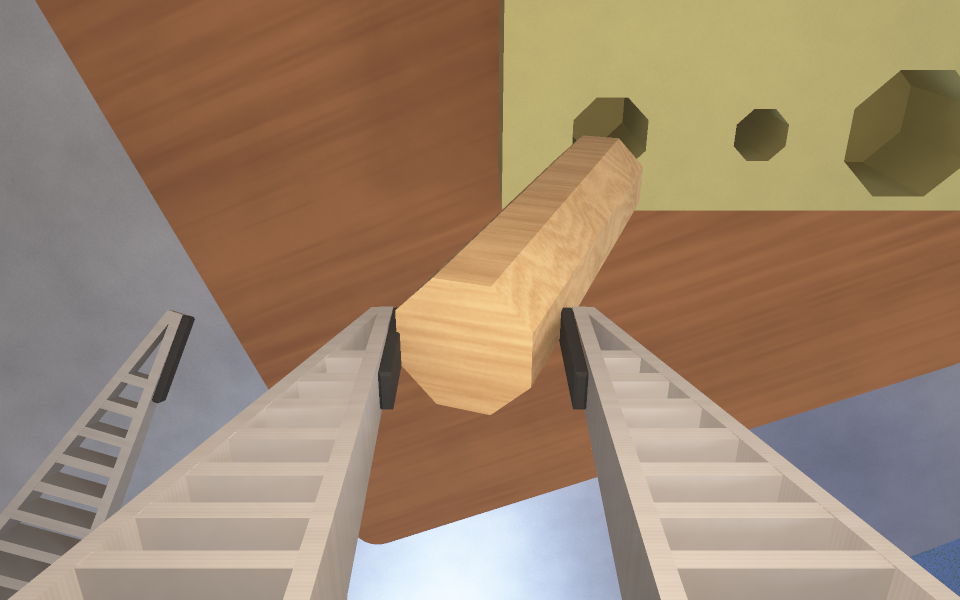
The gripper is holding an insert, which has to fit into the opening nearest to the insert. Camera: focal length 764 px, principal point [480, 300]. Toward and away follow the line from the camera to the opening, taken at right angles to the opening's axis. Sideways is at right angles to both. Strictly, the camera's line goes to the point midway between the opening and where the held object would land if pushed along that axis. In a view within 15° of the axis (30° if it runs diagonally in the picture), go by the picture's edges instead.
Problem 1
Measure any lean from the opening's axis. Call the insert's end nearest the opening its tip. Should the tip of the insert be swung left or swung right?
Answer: It should be swung left.

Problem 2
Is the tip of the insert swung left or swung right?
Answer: It's swung right.

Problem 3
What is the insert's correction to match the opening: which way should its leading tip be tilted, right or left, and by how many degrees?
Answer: Left, 17 degrees

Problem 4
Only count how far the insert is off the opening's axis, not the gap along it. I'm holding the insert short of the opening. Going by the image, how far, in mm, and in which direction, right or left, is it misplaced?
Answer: 9.9 mm, left
